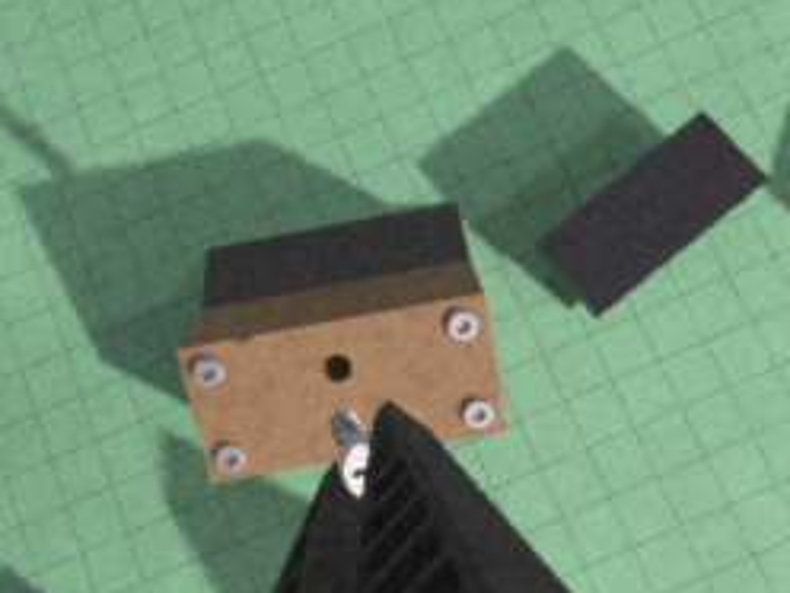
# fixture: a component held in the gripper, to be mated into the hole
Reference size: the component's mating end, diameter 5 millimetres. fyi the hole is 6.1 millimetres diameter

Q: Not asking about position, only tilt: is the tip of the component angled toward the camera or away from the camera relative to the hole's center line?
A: away

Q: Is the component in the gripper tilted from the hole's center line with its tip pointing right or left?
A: left

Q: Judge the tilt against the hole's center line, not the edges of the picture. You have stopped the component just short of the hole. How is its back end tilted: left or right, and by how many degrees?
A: Right, 8.2°
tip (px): (341, 423)
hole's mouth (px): (337, 368)
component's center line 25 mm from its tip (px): (362, 453)
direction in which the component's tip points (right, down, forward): [-0.17, -0.05, 0.98]
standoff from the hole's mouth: 24.3 mm
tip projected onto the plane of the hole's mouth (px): (345, 374)
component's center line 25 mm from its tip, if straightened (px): (335, 488)
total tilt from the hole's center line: 16.2 degrees
